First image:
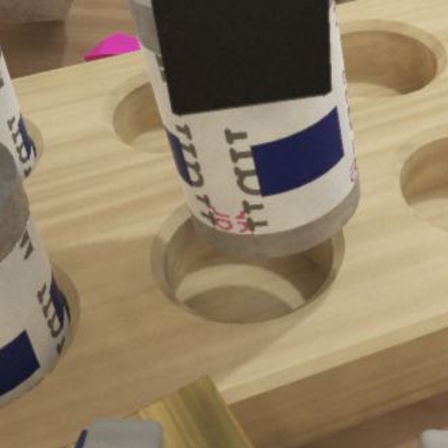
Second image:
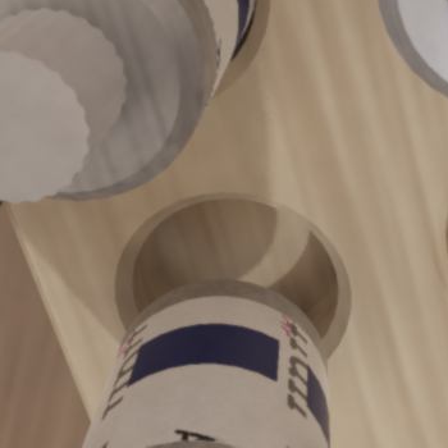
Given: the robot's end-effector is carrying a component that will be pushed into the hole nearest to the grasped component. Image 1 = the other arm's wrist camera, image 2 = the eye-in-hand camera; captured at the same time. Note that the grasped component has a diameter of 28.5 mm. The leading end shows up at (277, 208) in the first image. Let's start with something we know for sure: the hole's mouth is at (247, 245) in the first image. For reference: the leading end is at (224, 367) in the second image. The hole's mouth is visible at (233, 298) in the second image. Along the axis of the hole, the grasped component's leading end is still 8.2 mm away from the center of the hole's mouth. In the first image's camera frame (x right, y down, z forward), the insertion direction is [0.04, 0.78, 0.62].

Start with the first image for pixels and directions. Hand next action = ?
Swing the component's back end 6° right and 5° closer to the camera, pivoting on its leading end. Move the component 5.8 mm left. Then guide it straight in.
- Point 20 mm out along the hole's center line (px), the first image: (237, 157)
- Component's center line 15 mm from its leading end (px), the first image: (261, 135)
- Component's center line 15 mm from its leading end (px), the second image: (213, 433)
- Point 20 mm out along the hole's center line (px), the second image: (207, 388)
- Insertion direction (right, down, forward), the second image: [0.00, -0.35, 0.94]
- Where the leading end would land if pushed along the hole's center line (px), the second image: (233, 331)
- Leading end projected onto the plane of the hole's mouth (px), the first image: (280, 242)
